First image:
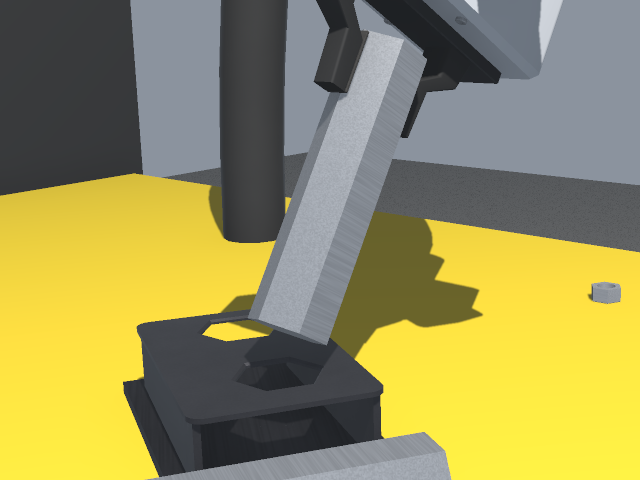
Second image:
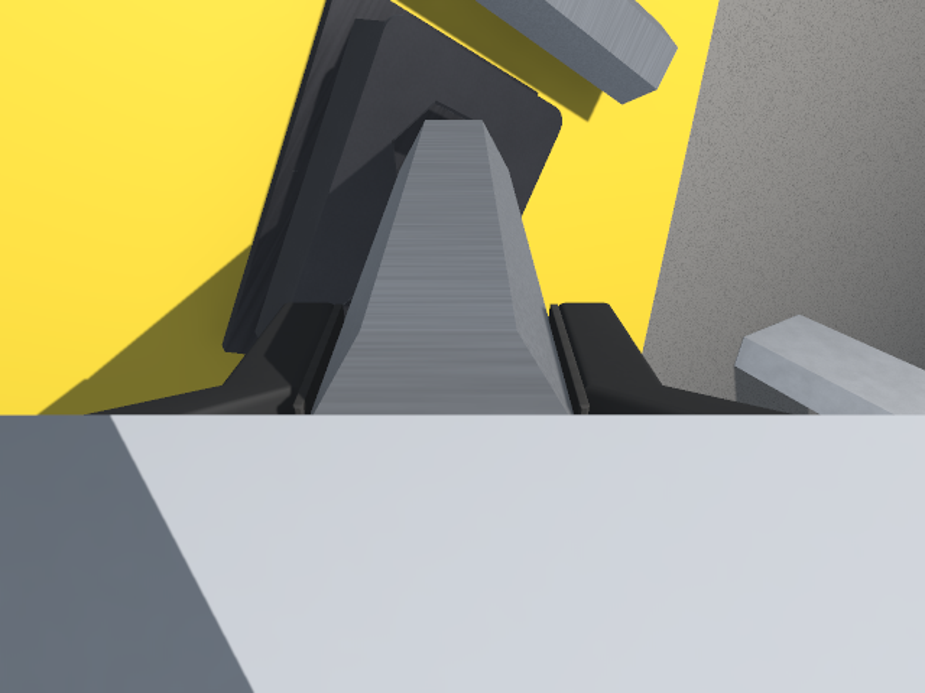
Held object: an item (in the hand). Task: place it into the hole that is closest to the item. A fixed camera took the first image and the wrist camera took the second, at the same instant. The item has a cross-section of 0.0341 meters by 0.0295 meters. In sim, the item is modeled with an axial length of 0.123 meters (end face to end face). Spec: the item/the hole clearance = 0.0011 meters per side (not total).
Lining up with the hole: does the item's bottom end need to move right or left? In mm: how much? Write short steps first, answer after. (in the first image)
Leading end at [286, 331], hole at [278, 373]
Gap along the axis ≈ 16.6 mm
Pushed straight in, it lands at [288, 371]
Its miss has a component of 10.1 px right
Scale that way ≈ 2.52 px/mm
Offset = 10.1 / 2.52 = 4.0 mm
=> 4.0 mm left
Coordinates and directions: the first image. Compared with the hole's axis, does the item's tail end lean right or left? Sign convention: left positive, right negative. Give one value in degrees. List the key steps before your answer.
Leading end at [286, 331]
50 mm back along its center line: [328, 214]
If it were straight, that would be at [281, 207]
The difference has a component of 48.2 px right
At about 2.54 px/mm, that's 48.2 / 2.54 = 19.0 mm
Its tail end leans asin(19.0 / 50) = 22° that way, so its leading end points left
=> -22
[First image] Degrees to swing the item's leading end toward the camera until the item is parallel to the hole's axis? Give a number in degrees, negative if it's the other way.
-21
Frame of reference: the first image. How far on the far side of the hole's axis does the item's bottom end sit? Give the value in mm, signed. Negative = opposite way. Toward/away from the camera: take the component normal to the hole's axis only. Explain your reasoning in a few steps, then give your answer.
The first image: leading end at [286, 331], hole at [278, 373]
The second image: leading end at [454, 170], hole at [440, 161]
Let g be the gap along the axis, d the offset away from the first image's camera, and s the offset to the right in the first image
s ≈ 4.0 mm
In the first image it looks 16.1 mm out along the axis: 0.94 g + 0.35 d = 16.1
In the second image it looks 0.5 mm across the axis (down is positive): 0.97 d - 0.25 s = 0.5
Solving: g = 16.6 mm, d = 1.5 mm
=> 1.5
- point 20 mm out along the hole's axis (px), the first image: [276, 325]
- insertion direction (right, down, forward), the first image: [0.03, 0.97, 0.23]
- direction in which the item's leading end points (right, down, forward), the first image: [-0.33, 0.93, -0.14]
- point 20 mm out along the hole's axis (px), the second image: [470, 176]
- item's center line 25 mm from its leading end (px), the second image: [452, 194]
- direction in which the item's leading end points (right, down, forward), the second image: [0.00, -0.53, 0.85]
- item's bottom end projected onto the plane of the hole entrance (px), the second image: [429, 158]
